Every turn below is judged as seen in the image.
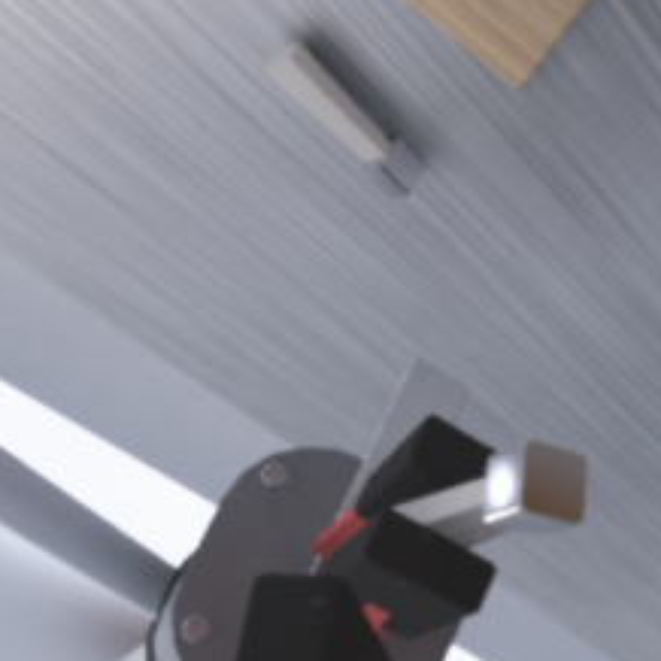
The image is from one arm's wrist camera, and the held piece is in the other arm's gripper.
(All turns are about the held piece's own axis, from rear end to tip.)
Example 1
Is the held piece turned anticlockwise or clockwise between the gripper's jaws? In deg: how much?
19° anticlockwise
